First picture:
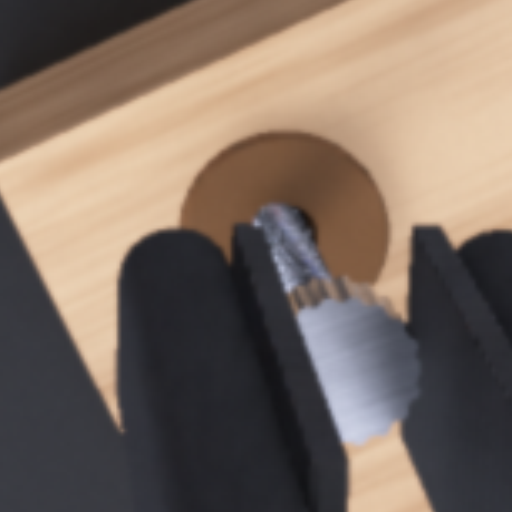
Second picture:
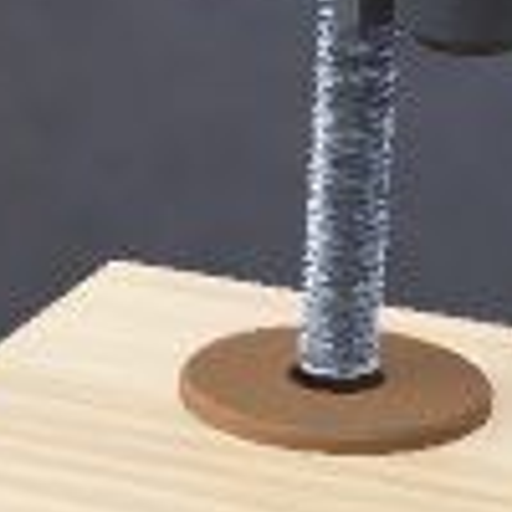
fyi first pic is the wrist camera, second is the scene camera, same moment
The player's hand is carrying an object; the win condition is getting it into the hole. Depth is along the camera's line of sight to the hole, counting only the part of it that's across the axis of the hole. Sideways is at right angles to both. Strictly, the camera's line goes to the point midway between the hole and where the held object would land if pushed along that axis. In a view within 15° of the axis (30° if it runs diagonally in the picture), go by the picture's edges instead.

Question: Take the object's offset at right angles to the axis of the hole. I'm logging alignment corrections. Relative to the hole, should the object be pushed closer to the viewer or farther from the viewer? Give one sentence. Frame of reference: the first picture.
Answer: It should be pushed farther from the viewer.
